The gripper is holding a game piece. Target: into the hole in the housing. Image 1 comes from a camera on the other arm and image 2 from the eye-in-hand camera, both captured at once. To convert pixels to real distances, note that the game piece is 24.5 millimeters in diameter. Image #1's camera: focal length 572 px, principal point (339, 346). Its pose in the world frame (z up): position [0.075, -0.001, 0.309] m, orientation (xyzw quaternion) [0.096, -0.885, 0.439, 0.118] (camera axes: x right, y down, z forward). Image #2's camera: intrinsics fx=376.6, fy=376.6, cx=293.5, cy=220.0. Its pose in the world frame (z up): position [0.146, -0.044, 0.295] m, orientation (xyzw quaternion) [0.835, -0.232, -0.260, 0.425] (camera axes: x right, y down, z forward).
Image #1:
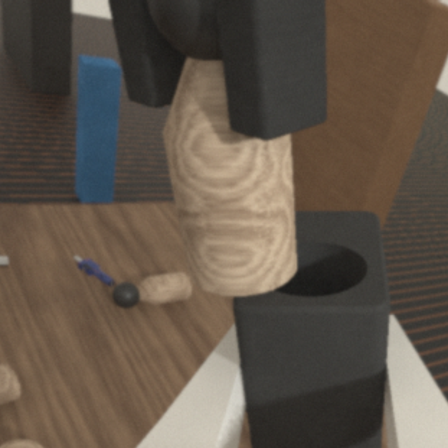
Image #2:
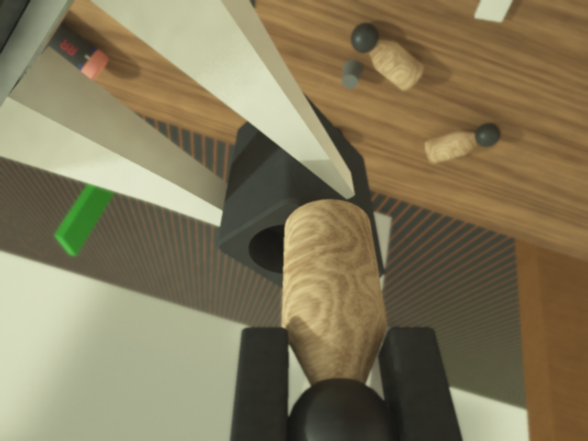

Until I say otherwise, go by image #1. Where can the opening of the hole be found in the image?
(312, 267)
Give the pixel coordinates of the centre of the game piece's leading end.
(243, 269)
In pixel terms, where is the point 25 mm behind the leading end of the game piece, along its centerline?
(230, 159)
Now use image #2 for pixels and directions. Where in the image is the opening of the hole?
(289, 251)
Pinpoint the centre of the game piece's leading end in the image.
(327, 228)
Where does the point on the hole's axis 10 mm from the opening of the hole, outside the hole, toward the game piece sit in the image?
(288, 278)
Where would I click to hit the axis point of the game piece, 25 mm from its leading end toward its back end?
(332, 305)
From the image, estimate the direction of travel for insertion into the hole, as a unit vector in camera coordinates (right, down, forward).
[0.01, -0.74, 0.67]
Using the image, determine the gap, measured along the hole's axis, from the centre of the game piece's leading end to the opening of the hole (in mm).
0 mm
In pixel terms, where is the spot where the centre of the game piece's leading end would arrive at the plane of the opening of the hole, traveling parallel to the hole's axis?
(327, 227)
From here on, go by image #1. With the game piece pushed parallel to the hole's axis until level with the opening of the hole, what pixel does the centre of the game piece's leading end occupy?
(243, 269)
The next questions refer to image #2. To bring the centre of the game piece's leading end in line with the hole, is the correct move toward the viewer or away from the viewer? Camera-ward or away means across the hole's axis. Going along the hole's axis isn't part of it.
Away
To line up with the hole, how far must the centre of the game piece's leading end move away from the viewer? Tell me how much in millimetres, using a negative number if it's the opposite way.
+11
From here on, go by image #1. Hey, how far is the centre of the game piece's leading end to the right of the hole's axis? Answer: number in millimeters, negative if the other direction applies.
-16
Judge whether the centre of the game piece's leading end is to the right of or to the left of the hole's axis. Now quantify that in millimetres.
Left, 16 mm
